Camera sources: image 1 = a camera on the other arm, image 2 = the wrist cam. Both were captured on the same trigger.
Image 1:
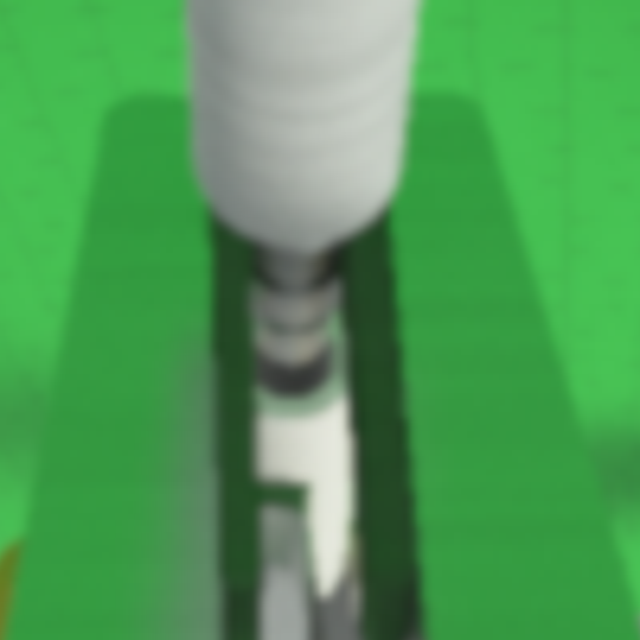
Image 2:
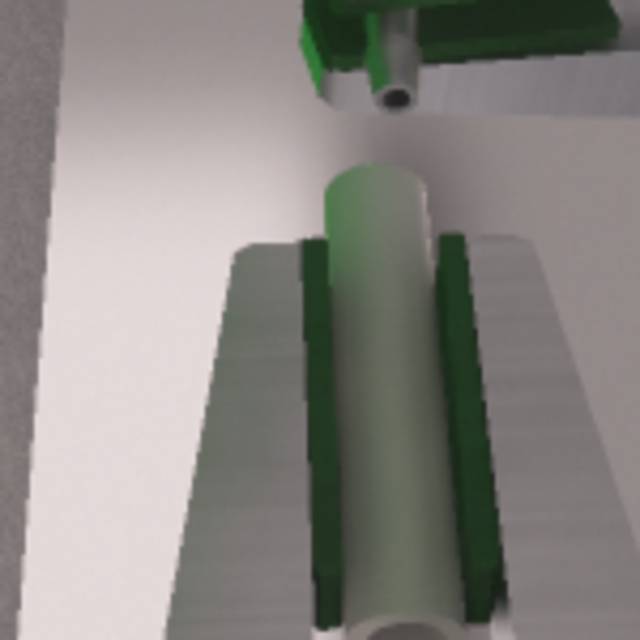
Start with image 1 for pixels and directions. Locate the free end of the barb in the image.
(291, 330)

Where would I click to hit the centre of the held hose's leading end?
(291, 357)

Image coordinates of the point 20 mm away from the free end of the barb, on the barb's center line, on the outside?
(287, 450)

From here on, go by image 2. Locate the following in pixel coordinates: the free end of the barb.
(396, 99)

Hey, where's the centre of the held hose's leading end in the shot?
(374, 194)

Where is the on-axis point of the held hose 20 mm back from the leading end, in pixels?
(388, 401)

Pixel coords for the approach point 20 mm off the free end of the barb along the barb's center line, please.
(412, 287)

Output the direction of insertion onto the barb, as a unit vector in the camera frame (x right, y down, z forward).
[-0.03, -0.78, 0.62]

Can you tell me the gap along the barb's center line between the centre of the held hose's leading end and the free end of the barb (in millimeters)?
10.4

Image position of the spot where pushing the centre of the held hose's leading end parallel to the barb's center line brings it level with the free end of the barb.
(367, 99)

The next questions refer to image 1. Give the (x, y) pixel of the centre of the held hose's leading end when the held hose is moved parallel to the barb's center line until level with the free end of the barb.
(293, 288)

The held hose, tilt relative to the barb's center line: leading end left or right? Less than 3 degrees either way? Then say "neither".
neither

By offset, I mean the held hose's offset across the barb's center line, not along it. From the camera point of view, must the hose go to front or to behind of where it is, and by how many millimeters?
To front, 2.4 mm
